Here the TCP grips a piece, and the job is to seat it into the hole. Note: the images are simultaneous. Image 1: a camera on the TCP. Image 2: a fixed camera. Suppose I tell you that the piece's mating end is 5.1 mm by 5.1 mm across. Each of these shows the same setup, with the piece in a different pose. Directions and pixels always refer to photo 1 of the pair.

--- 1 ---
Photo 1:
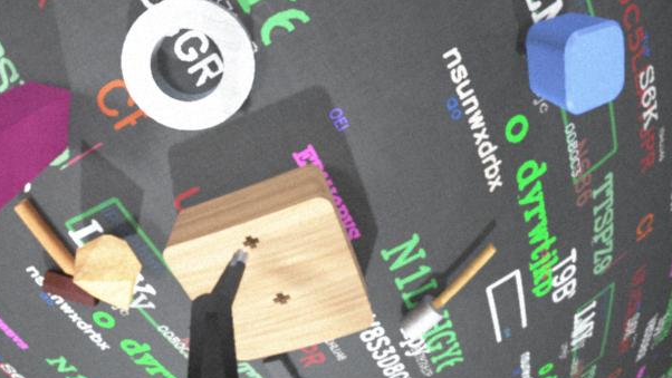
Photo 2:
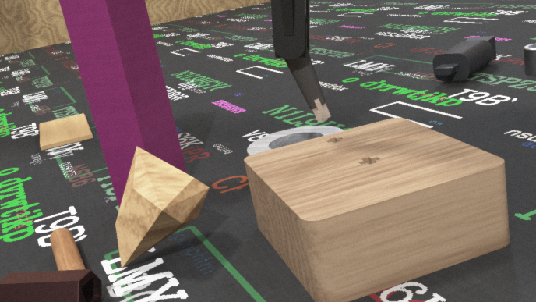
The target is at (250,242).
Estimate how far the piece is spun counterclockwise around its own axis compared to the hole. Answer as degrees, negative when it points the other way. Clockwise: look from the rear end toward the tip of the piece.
-9.8
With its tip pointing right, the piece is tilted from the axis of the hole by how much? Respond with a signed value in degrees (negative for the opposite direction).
+12.9
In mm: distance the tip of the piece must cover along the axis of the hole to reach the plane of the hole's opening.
8.0 mm

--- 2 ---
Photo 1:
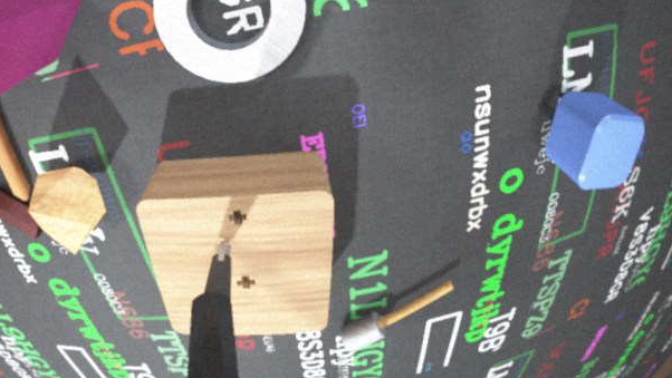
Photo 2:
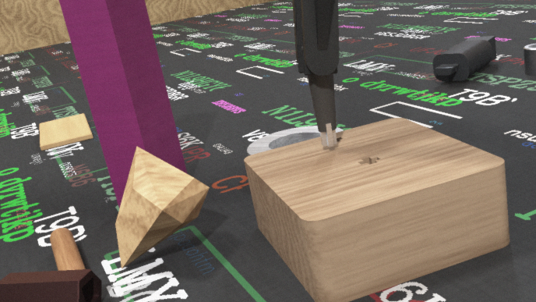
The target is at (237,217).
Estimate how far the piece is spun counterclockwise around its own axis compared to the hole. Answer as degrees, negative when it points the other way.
-6.5
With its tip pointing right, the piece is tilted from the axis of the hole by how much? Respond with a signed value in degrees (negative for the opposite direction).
-1.1
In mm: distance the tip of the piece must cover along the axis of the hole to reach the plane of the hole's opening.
2.2 mm

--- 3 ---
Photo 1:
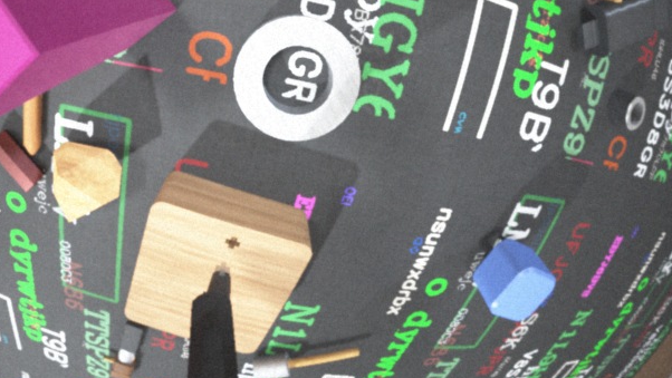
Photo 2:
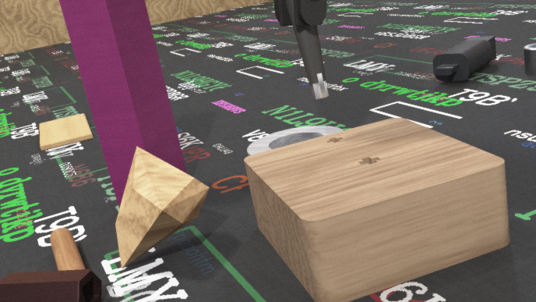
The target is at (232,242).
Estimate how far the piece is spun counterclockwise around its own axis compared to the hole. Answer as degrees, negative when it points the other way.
+8.3
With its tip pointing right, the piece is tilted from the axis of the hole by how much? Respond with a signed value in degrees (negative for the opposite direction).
-0.4
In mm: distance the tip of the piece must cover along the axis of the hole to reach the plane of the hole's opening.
16.2 mm
